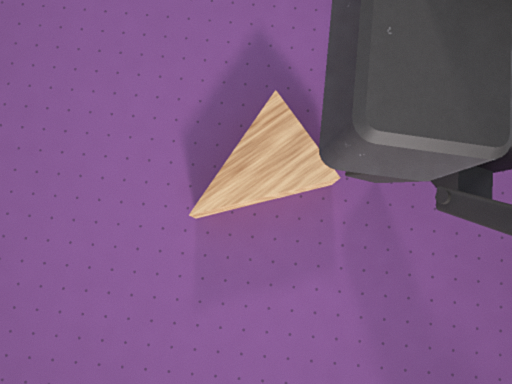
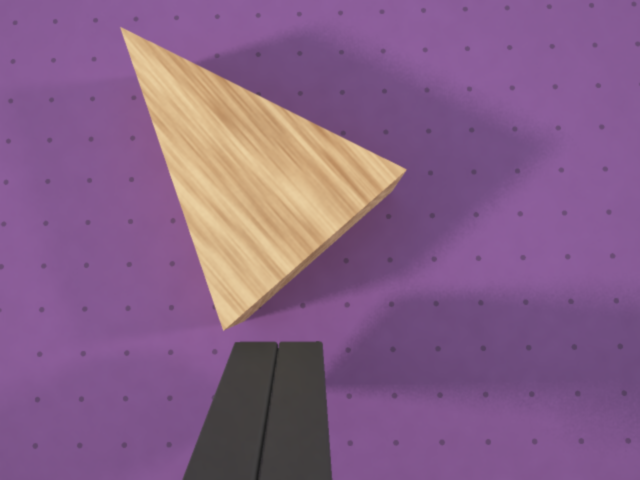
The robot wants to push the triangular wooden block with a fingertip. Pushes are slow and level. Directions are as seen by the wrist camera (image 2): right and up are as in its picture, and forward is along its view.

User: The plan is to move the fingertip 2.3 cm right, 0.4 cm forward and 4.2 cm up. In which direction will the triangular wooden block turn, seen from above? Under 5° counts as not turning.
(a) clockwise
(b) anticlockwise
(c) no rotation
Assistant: b

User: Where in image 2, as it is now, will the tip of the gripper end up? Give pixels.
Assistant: [390, 170]

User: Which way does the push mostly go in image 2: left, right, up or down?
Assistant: up

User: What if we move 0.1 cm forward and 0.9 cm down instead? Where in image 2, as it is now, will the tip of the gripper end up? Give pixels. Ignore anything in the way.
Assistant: [281, 422]
